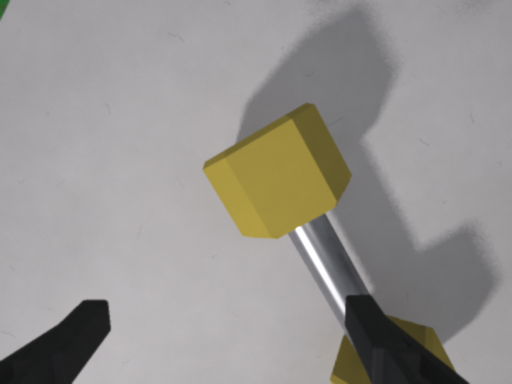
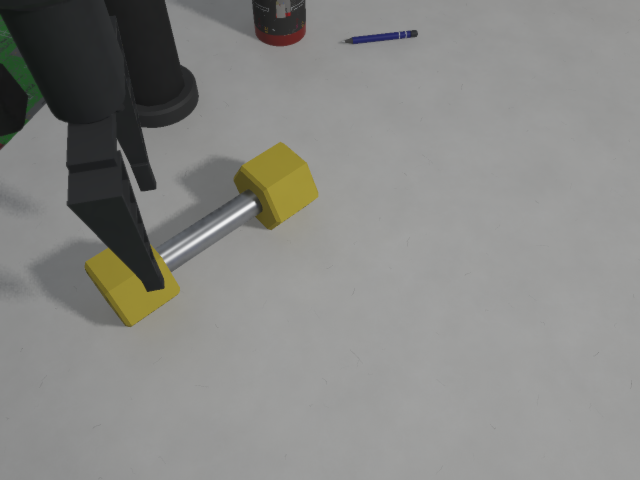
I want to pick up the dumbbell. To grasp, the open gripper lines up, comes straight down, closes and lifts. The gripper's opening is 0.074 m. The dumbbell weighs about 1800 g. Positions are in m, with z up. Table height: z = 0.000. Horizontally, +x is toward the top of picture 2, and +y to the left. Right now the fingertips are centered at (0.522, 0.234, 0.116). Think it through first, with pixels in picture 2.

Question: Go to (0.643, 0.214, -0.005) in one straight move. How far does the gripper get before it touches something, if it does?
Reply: Path of the gripper's tip: (151, 232) to (224, 203)
Height above the table: 0.116 m to -0.005 m
After 0.121 m, a finger hits the dumbbell at (206, 245).
Answer: About 0.121 m
